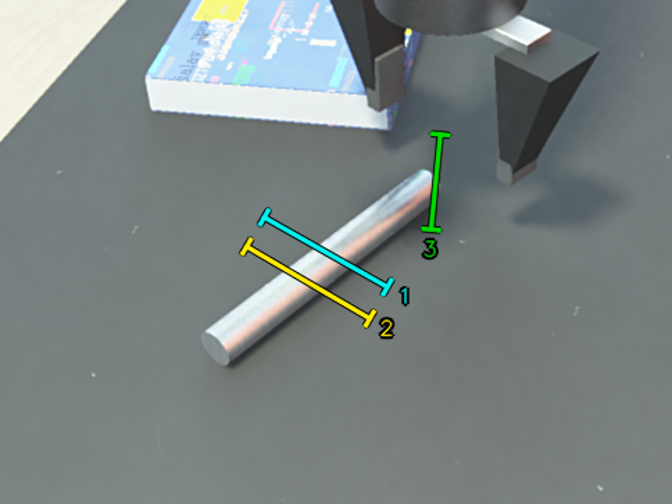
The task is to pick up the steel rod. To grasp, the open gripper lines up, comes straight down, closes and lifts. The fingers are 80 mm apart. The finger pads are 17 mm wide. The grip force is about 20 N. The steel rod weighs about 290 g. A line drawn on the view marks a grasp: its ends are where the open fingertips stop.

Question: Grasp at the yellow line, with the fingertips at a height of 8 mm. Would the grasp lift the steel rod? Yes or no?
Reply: Yes
